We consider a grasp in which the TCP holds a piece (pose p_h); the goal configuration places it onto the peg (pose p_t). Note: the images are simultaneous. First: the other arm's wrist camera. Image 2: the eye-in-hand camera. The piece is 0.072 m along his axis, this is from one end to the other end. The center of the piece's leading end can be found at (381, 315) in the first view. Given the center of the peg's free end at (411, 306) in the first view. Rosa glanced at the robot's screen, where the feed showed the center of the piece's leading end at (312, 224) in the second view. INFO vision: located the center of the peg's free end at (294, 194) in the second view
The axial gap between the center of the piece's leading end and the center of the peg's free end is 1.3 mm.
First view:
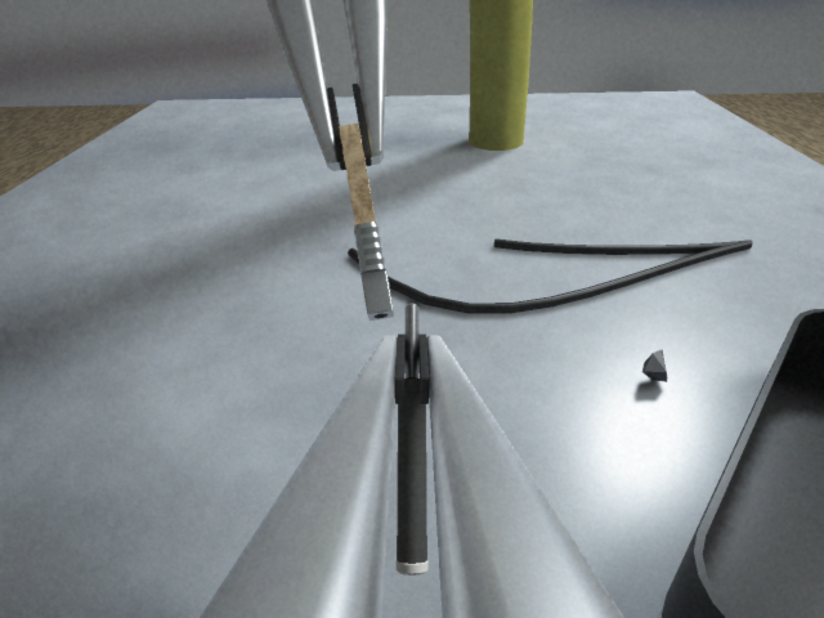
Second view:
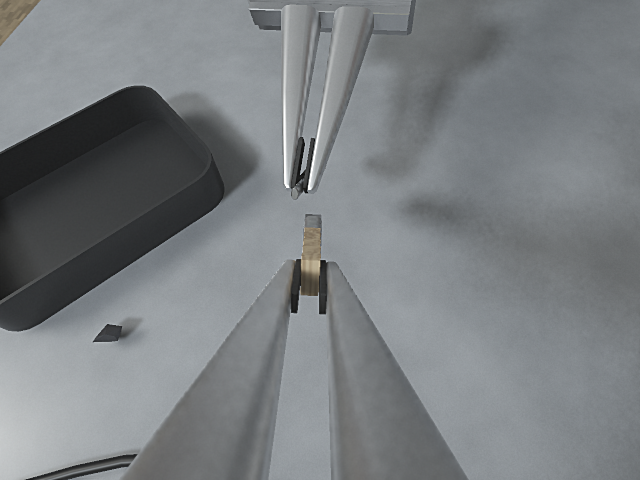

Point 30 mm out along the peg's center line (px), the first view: (411, 222)
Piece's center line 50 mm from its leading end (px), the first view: (359, 187)
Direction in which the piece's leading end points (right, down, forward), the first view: [0.17, 0.96, -0.22]
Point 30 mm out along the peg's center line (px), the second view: (280, 211)
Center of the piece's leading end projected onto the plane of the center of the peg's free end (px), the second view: (313, 223)
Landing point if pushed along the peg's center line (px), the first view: (381, 319)
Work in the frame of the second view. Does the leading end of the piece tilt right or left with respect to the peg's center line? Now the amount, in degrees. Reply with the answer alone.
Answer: Left, 10 deg
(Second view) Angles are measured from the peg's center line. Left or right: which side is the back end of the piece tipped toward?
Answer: Right
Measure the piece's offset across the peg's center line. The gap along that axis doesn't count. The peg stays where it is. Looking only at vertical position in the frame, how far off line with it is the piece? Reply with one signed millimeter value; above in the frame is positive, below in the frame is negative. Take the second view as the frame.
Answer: -16.4 mm
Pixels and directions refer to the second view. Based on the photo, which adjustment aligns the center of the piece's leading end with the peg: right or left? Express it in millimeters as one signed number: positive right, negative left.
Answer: -10.2
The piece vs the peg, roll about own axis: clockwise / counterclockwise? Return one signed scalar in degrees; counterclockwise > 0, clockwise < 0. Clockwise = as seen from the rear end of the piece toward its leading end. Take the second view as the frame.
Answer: 0
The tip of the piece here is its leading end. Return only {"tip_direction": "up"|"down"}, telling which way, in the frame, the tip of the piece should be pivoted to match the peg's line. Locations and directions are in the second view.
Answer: {"tip_direction": "up"}
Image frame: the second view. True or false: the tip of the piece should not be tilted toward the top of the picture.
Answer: False
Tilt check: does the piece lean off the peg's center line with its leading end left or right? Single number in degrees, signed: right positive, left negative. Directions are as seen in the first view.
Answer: 10
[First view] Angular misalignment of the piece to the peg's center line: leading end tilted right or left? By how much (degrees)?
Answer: Right, 10 deg
